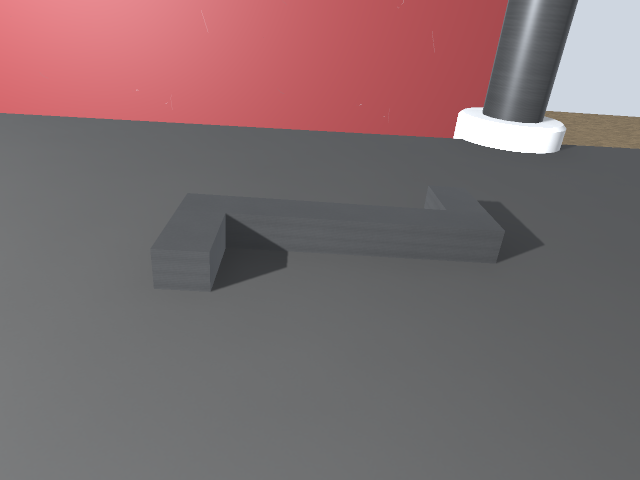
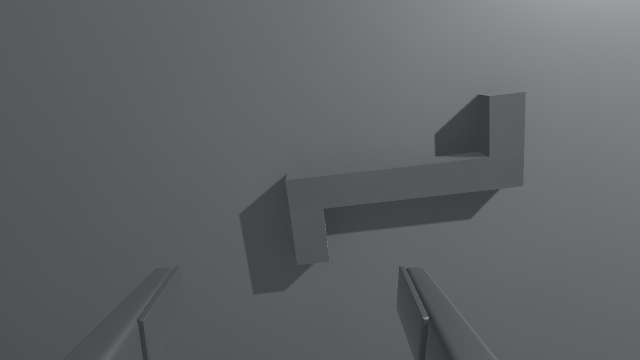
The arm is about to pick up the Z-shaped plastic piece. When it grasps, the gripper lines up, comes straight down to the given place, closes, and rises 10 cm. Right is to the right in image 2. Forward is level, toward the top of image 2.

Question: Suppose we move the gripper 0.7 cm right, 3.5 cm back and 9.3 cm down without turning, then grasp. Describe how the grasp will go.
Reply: It's held firmly, and lifts cleanly.

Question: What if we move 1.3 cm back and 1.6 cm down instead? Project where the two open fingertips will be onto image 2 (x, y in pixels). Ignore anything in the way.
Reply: [198, 295] and [385, 294]

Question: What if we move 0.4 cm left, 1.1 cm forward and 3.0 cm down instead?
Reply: [194, 224] and [373, 224]

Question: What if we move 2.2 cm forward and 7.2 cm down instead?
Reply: [225, 169] and [369, 170]

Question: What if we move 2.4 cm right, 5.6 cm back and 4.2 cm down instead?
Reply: [274, 345] and [424, 344]

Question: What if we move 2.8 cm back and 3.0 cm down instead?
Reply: [211, 309] and [379, 308]
